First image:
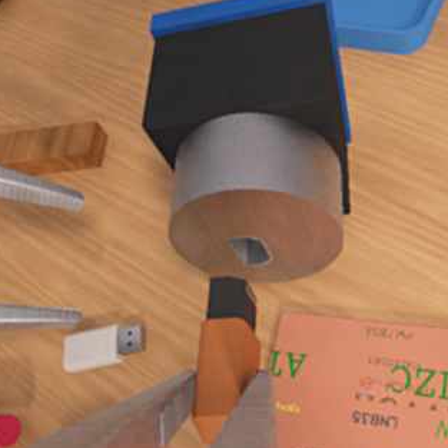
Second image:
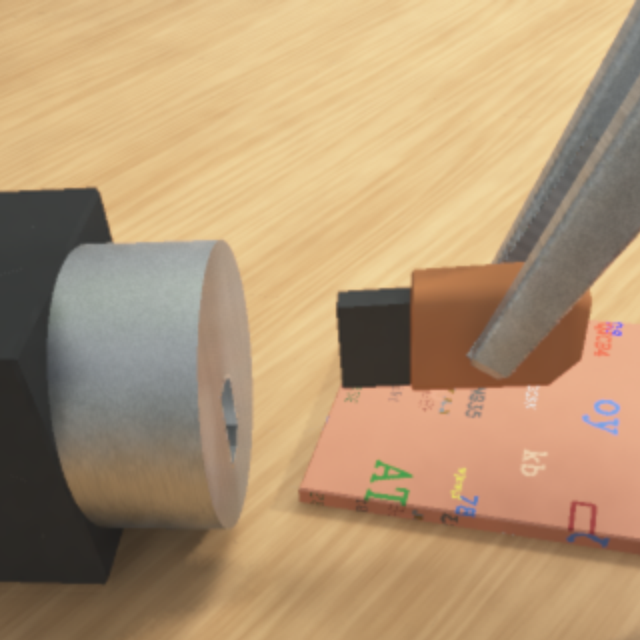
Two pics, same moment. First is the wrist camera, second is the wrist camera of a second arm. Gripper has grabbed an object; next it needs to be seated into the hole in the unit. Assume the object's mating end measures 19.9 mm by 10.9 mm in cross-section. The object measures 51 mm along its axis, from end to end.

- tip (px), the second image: (340, 336)
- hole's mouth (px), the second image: (230, 417)
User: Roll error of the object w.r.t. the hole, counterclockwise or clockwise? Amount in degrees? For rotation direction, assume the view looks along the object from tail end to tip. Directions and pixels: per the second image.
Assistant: clockwise, 2°
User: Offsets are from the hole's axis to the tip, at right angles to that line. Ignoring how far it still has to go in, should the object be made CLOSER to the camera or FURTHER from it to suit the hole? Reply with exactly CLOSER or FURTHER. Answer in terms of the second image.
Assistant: FURTHER
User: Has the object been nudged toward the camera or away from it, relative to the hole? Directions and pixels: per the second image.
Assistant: Toward it
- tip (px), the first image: (236, 290)
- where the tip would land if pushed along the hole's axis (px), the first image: (239, 221)
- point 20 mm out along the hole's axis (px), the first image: (250, 296)
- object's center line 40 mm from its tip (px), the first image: (227, 408)
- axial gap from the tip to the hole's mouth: 27.3 mm
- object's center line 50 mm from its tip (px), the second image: (578, 323)
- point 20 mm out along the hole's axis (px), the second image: (311, 417)
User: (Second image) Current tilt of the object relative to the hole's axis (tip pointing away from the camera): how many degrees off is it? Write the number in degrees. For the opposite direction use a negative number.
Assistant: +2
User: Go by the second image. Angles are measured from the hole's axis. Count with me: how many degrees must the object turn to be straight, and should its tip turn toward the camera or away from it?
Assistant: 2 degrees, toward the camera.
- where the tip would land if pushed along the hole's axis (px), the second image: (219, 338)
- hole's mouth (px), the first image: (251, 251)
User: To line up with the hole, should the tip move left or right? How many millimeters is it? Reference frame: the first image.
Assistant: right, 5.0 mm
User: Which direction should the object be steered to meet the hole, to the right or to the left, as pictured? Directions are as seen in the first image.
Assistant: It should be steered to the right.
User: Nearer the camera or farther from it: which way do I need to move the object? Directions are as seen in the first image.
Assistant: Farther from it.
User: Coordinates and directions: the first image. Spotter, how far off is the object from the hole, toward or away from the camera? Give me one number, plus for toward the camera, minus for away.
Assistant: +20.2 mm
